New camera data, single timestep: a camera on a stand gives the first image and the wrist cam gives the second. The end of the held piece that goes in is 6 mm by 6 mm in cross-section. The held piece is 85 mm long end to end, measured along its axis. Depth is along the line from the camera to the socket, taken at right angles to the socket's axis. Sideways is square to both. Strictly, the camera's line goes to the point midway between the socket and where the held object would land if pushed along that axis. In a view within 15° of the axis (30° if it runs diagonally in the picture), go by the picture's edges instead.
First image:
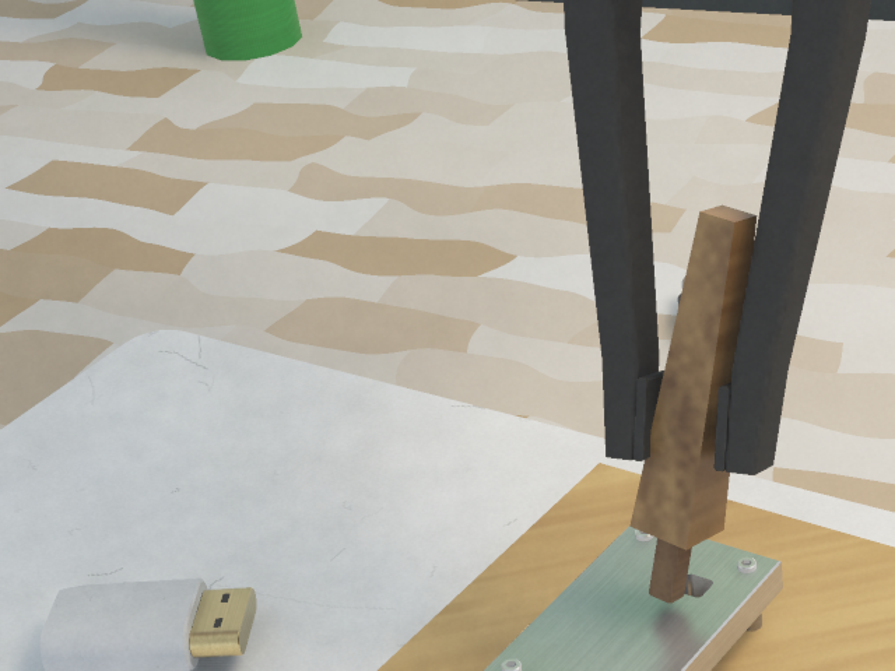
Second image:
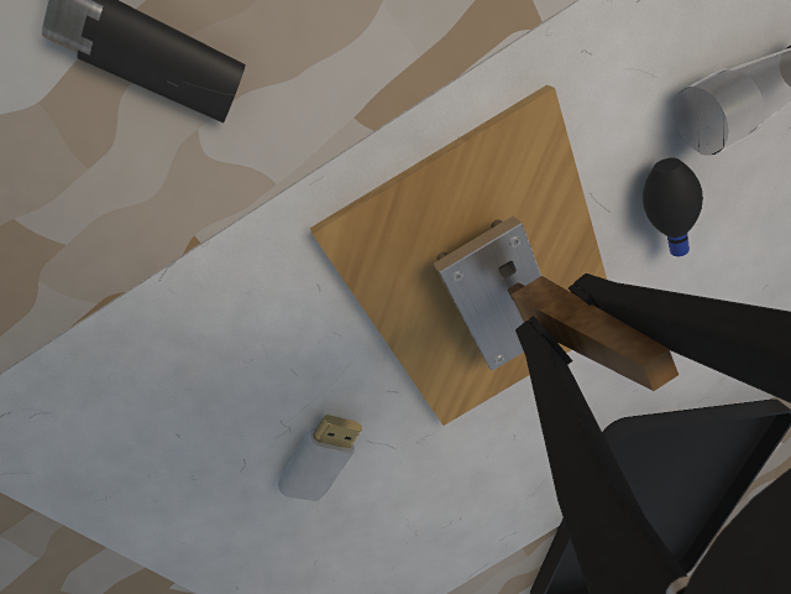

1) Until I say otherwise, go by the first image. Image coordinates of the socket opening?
[694, 585]
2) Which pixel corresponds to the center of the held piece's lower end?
[666, 595]
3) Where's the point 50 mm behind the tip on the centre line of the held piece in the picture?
[701, 377]
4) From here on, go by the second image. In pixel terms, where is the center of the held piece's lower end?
[515, 291]
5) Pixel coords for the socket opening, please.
[507, 269]
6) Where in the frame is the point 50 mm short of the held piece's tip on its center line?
[584, 328]
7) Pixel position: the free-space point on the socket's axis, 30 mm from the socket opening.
[545, 309]
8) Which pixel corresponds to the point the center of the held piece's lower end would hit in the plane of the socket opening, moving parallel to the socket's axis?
[511, 287]
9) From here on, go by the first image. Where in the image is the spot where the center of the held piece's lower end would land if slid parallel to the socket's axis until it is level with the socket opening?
[667, 607]
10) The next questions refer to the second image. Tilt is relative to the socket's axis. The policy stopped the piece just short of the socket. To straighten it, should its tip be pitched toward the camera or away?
Its tip should be pitched toward the camera.
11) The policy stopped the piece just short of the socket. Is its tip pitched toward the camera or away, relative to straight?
Its tip is pitched away from the camera.
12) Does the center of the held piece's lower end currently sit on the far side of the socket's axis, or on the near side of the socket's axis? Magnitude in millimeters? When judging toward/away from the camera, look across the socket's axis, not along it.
Far side, 8.5 mm
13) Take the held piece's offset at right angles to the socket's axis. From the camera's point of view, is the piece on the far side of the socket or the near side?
The far side
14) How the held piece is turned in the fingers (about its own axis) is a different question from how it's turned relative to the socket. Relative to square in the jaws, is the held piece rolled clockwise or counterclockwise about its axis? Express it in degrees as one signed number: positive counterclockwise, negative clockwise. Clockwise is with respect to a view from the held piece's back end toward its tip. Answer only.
-13.0
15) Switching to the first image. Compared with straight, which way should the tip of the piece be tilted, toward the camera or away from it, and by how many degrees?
Away from the camera, 10.6°
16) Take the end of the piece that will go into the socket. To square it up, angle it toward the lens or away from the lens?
Away from the lens
